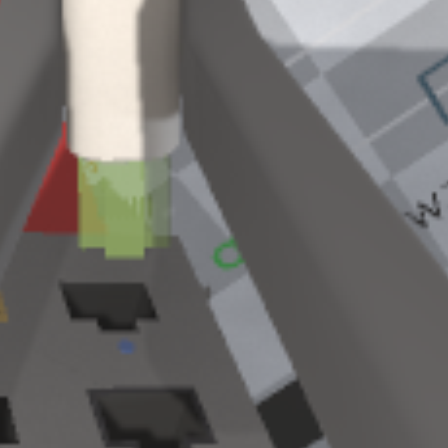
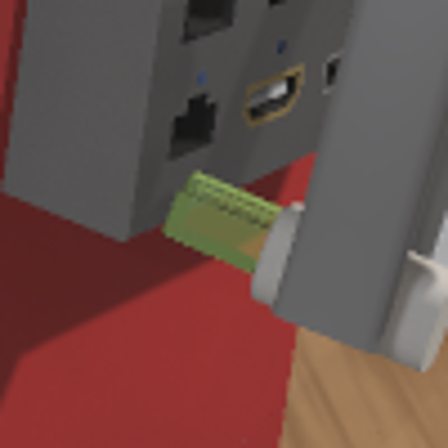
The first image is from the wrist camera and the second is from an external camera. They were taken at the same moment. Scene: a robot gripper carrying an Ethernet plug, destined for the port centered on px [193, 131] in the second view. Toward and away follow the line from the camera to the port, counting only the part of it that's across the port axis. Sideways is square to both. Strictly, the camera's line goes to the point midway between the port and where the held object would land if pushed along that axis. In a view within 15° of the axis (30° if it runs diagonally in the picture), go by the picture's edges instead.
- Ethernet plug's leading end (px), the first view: (124, 234)
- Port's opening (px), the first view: (108, 300)
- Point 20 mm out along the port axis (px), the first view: (149, 174)
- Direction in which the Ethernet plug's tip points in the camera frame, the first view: [0.01, 0.91, 0.42]
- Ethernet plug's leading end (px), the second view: (180, 208)
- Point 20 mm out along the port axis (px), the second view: (306, 174)
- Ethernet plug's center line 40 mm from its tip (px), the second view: (430, 318)
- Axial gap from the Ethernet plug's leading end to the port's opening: 2 mm
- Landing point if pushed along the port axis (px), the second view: (167, 203)
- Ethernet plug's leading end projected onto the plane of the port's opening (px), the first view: (120, 248)
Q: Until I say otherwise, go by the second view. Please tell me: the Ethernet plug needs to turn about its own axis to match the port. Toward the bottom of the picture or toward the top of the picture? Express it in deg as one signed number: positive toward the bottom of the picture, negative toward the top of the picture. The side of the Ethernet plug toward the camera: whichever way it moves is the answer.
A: +16
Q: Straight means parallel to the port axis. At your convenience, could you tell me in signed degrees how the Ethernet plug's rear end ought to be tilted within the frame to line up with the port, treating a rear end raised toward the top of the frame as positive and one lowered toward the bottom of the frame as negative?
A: +2°
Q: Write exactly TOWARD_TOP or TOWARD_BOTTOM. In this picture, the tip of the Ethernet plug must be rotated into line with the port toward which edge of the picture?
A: TOWARD_BOTTOM
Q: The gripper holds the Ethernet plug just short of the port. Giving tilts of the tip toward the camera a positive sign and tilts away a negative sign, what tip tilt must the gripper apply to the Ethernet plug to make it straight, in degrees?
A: -16°
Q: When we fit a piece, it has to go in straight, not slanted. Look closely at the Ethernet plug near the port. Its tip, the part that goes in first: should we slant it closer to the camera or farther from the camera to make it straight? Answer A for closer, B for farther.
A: B
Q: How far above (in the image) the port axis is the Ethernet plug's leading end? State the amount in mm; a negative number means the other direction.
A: -11
